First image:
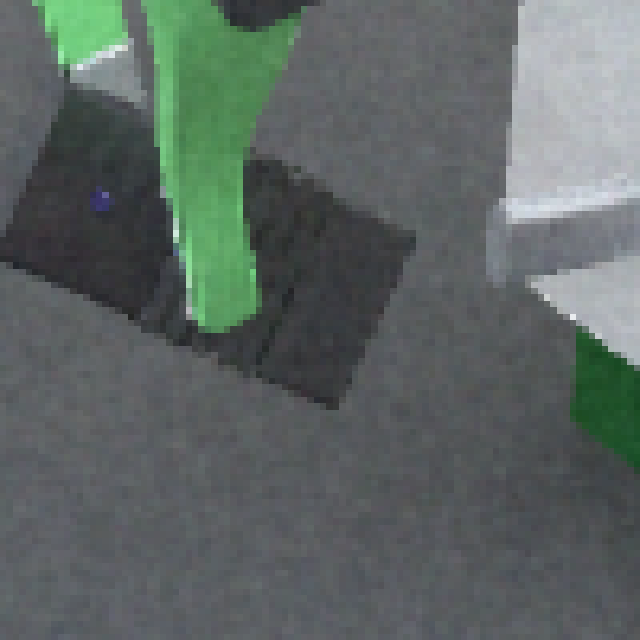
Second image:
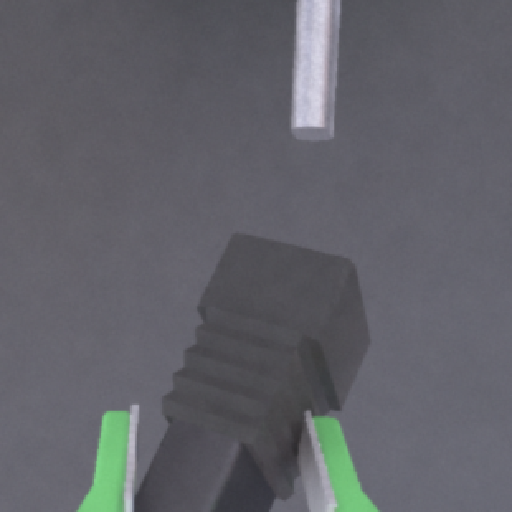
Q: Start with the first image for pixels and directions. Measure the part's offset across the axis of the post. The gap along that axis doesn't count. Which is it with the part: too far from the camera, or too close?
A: Too far from the camera, 2.3 mm.

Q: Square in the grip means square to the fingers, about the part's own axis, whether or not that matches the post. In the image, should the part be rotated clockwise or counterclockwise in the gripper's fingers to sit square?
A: clockwise

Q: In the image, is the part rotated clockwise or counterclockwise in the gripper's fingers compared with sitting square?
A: counterclockwise

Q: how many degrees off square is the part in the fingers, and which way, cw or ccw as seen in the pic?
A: 20° ccw

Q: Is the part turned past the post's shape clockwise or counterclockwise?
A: counterclockwise

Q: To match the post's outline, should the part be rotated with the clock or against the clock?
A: with

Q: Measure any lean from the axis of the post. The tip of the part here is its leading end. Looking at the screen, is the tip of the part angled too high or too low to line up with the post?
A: Too low

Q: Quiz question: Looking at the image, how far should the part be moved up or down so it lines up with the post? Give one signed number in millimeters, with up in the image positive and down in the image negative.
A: +3.5 mm

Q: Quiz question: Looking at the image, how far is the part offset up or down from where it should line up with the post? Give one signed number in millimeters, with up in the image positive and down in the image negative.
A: -3.5 mm
